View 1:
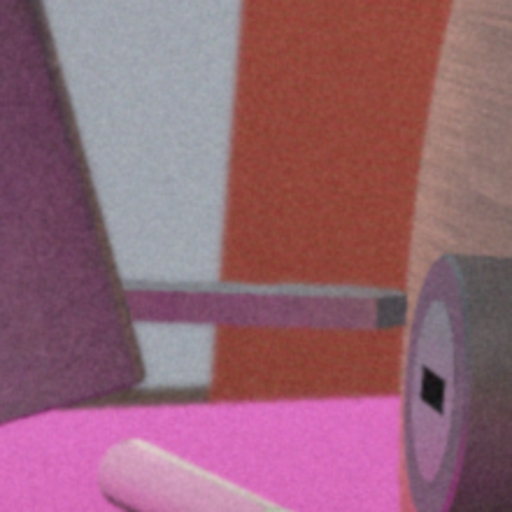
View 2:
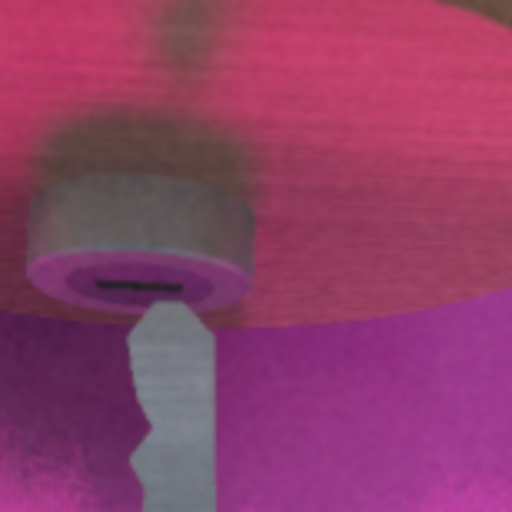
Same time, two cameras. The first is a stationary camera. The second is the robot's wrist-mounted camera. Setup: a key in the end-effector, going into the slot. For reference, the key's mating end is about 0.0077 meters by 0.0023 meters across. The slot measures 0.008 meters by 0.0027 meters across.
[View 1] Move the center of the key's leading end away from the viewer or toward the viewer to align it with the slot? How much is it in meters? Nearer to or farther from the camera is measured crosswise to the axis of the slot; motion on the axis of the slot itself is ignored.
0.004 m away
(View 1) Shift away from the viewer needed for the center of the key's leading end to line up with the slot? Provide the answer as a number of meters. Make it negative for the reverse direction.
+0.004
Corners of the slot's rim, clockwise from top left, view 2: (95, 279), (183, 283), (183, 291), (96, 287)
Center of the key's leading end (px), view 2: (168, 305)
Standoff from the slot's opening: 0.004 m
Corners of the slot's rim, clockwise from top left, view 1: (423, 364), (446, 380), (443, 416), (420, 398)
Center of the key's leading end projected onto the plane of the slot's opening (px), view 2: (170, 265)
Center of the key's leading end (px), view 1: (402, 308)
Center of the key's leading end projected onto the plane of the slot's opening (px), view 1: (449, 310)
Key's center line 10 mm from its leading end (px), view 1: (270, 303)
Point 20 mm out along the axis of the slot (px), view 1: (169, 375)
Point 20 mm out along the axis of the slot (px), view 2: (128, 500)
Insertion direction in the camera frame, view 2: [0.05, -1.00, 0.07]
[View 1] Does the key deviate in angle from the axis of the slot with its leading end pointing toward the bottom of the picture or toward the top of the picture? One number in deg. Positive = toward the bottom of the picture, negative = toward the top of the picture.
-2
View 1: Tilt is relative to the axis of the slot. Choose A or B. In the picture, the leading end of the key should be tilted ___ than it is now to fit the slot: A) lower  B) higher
A
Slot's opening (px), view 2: (139, 285)
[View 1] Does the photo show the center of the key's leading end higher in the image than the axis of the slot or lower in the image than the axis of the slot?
Higher
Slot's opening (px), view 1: (433, 389)
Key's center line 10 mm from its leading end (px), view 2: (169, 419)
